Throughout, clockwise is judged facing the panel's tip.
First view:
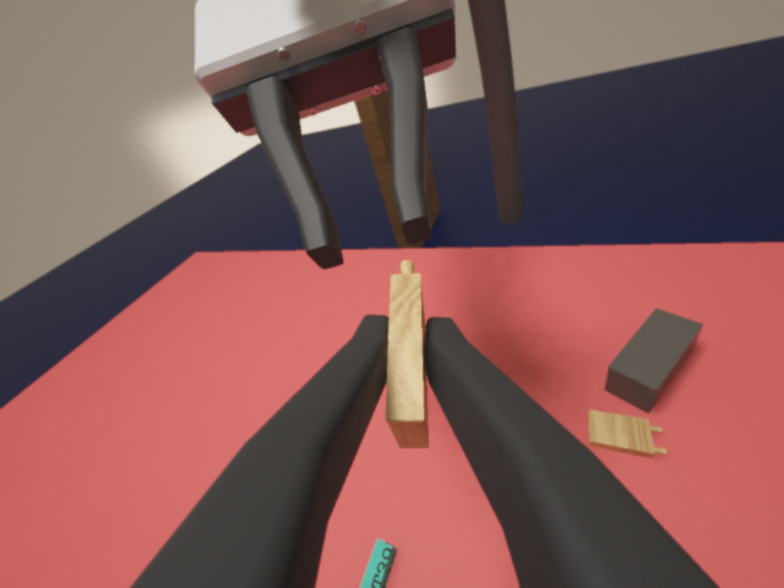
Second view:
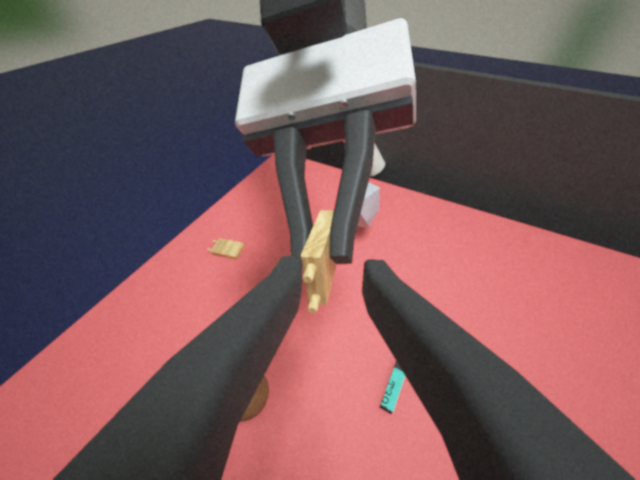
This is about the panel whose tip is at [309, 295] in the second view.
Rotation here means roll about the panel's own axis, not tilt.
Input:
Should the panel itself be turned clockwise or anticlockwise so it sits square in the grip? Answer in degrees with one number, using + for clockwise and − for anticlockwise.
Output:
-8

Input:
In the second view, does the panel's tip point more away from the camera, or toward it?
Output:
toward
